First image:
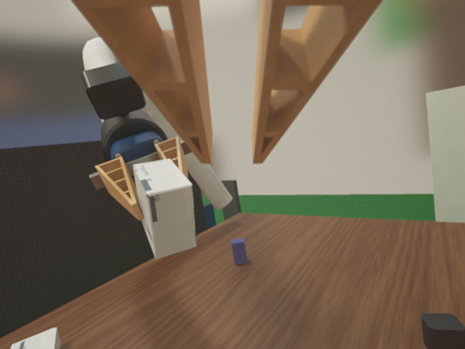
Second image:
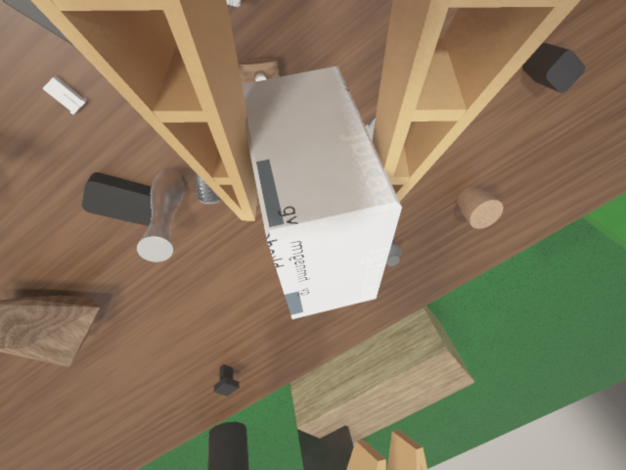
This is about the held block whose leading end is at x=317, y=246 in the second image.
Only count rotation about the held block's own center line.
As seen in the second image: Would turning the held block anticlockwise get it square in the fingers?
no

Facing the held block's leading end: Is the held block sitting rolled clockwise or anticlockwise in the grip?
clockwise

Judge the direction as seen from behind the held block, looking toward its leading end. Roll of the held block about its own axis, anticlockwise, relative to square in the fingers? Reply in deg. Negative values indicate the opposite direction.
13.8

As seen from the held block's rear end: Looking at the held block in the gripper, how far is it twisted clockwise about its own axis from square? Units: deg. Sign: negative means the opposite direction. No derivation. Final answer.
-13.8
